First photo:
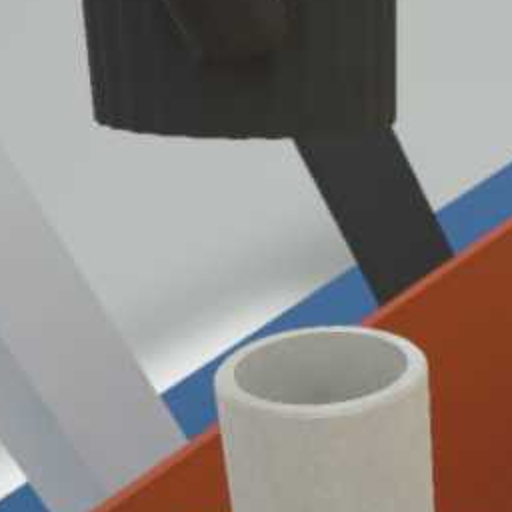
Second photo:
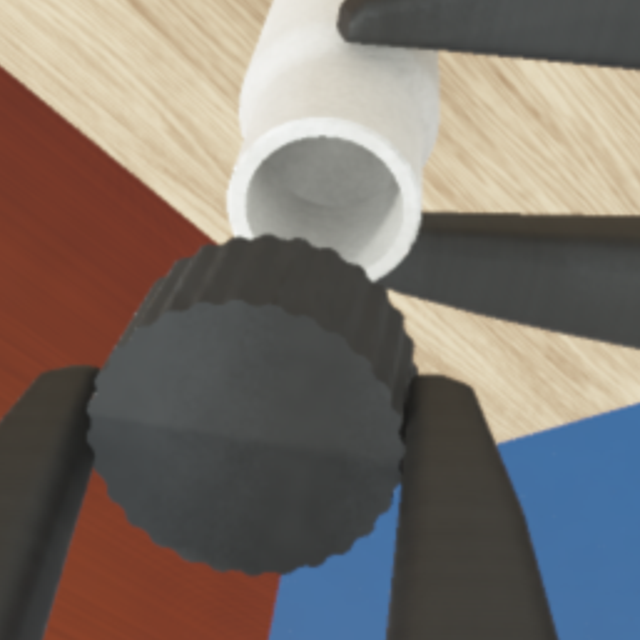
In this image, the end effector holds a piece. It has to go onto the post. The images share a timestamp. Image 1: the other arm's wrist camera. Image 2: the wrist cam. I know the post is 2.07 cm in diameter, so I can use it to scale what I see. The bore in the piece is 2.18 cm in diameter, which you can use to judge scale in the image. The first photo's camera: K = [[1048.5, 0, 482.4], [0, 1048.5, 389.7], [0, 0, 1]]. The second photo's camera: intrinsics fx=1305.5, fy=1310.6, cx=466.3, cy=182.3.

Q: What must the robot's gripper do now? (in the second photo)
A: Swing the piece's rear end 5° right and 2° away from the camera, pivoting on its leading end. Move the piece 2.1 mm right and 5.0 mm toward the camera. Then guide it straight on.
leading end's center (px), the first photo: [249, 118]
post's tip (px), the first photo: [321, 365]
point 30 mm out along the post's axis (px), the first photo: [292, 46]
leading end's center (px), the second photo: [274, 366]
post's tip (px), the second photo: [324, 209]
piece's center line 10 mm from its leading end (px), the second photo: [252, 425]
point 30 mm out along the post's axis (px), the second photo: [299, 362]
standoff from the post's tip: 23.5 mm
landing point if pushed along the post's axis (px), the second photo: [297, 246]
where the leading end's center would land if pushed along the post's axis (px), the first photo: [276, 356]

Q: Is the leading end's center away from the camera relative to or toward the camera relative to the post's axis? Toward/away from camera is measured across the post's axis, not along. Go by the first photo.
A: away

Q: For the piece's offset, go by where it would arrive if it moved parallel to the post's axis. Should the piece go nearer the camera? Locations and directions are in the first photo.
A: Yes
